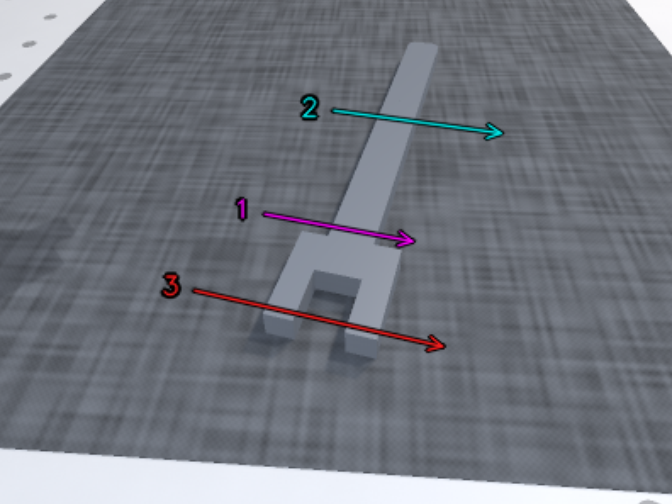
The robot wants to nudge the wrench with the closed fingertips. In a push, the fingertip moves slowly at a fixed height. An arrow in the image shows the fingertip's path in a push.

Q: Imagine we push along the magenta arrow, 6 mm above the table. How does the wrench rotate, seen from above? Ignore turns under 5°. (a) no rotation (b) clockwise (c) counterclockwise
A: c
